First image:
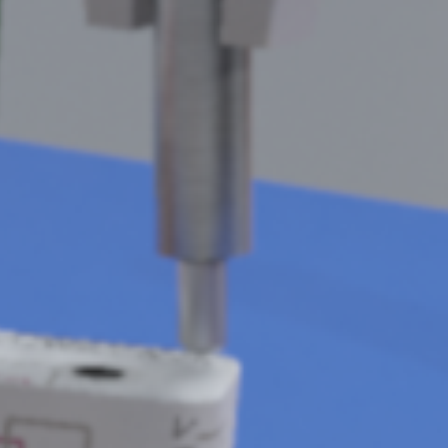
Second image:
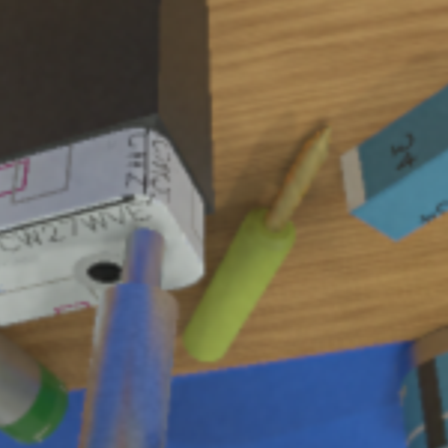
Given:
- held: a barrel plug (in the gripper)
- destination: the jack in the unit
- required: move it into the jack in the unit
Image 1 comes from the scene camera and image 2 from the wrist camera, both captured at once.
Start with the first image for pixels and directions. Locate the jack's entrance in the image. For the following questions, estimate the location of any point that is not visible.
(98, 372)
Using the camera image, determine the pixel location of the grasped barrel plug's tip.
(203, 350)
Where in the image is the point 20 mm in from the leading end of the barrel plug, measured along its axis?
(202, 168)
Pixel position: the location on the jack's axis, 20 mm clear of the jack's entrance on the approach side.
(112, 189)
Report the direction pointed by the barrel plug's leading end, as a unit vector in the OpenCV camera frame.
[0.04, 0.95, 0.30]
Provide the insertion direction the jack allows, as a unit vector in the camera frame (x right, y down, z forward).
[-0.05, 0.95, 0.32]
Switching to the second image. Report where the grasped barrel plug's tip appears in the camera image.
(146, 235)
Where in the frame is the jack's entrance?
(106, 272)
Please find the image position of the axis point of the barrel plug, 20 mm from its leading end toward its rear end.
(131, 364)
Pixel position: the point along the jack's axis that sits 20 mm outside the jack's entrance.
(100, 392)
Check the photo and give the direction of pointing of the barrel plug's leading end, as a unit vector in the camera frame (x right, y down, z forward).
[0.08, -0.86, 0.51]
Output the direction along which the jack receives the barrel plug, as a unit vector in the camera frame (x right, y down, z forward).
[0.00, -0.84, 0.54]
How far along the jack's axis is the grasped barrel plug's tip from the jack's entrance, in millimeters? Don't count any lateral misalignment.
2 mm
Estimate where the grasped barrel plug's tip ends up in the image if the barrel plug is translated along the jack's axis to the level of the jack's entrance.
(146, 225)
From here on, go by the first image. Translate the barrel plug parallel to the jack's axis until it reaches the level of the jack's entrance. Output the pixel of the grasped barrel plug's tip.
(202, 365)
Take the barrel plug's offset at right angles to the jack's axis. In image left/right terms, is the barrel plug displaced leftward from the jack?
No
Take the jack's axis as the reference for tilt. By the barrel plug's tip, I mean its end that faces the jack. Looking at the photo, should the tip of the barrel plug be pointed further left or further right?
It should be pointed further left.
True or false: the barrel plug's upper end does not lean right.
true
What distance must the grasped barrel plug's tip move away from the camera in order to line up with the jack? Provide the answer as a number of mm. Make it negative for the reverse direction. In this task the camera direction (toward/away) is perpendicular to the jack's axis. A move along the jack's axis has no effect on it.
-7
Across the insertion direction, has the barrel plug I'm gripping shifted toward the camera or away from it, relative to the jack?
It has shifted away from the camera.
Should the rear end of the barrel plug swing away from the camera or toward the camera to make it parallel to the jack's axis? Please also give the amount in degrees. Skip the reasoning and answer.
0°
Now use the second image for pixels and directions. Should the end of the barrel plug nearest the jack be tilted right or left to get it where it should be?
left
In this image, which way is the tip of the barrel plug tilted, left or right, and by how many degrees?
Right, 4 degrees
